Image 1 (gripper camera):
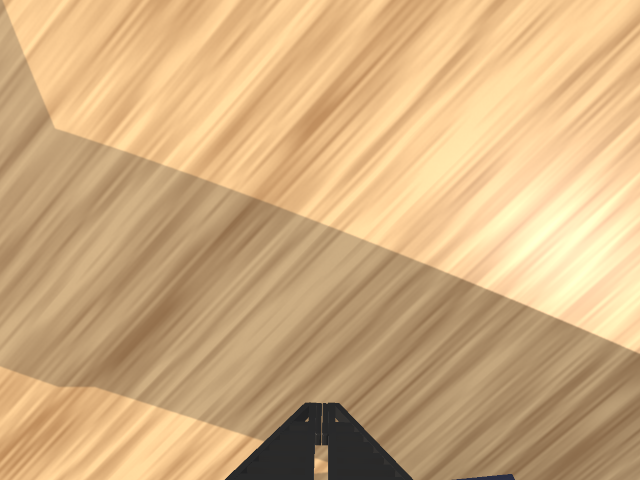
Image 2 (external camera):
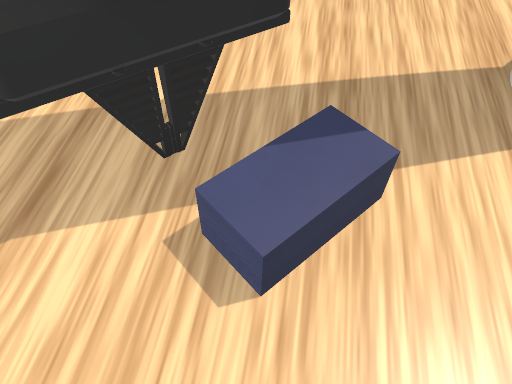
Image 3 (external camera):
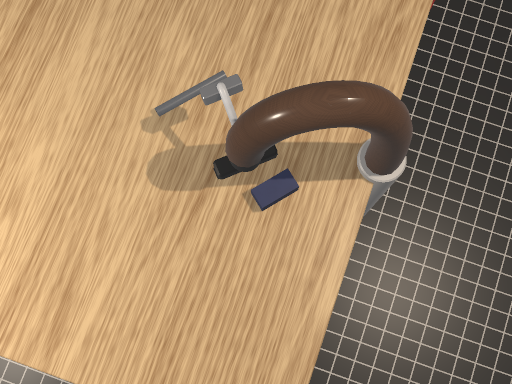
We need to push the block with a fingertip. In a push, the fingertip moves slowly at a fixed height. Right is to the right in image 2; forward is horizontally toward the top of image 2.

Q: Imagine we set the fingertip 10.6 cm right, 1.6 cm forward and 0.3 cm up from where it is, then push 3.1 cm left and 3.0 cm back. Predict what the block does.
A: It slides along with almost no turn.
